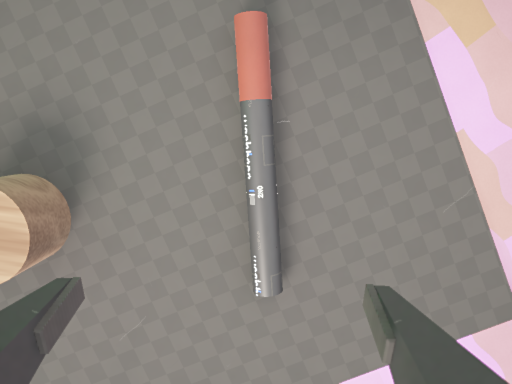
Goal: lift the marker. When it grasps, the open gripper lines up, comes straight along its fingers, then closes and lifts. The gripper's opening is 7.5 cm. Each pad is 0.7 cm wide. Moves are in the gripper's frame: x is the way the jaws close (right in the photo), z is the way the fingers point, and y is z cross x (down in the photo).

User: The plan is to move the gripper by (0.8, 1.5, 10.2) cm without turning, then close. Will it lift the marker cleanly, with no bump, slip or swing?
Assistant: Yes.

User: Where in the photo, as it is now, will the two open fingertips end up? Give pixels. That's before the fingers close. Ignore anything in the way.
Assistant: (187, 190) and (330, 193)

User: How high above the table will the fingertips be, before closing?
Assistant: 0.6 cm

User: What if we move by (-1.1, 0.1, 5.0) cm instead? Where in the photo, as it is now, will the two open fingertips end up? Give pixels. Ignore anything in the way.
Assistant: (111, 207) and (303, 211)

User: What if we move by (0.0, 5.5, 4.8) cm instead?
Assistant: (151, 321) and (322, 325)

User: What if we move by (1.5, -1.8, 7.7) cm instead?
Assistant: (189, 142) and (363, 145)

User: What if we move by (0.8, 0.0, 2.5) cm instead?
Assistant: (140, 239) and (369, 244)

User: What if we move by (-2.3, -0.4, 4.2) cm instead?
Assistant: (67, 204) and (273, 208)

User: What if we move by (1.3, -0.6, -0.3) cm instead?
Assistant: (126, 274) and (421, 281)

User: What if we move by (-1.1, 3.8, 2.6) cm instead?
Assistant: (100, 326) and (303, 332)

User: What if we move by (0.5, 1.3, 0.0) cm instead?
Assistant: (108, 325) and (375, 333)
